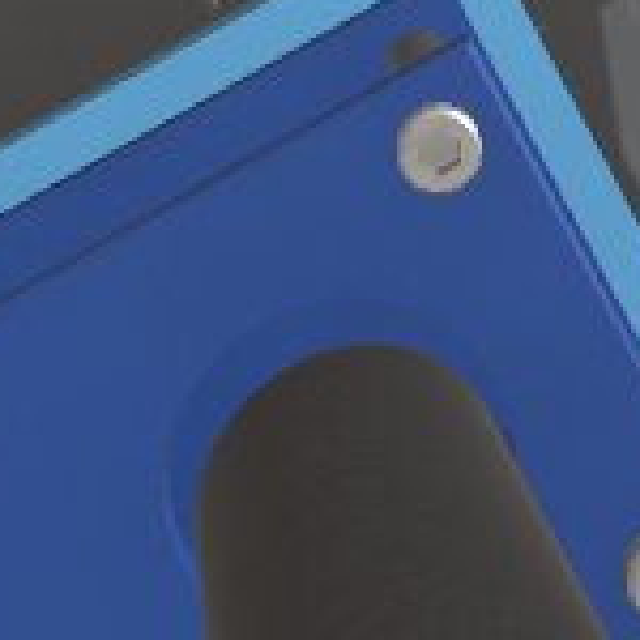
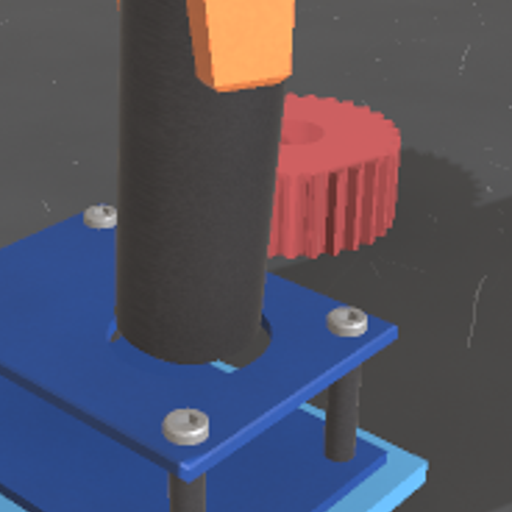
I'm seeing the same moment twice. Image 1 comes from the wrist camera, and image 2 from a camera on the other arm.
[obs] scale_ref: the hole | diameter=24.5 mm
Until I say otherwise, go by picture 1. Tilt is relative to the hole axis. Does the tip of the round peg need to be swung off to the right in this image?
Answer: Yes.
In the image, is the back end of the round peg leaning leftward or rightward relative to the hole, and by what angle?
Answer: Rightward, 8°
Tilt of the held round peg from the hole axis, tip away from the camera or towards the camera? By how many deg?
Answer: 1° away
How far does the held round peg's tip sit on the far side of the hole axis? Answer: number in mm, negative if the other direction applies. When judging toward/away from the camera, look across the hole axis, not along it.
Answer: 1
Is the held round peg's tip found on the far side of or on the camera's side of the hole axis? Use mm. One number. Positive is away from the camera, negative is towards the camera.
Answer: 1
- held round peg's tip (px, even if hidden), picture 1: (348, 489)
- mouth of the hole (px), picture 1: (342, 472)
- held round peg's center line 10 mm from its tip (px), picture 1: (372, 568)
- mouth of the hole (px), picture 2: (189, 332)
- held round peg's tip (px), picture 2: (187, 326)
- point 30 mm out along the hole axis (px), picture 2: (187, 144)
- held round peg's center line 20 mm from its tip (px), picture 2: (194, 212)
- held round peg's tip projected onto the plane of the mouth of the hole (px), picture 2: (187, 334)
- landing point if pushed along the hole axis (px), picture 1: (348, 479)
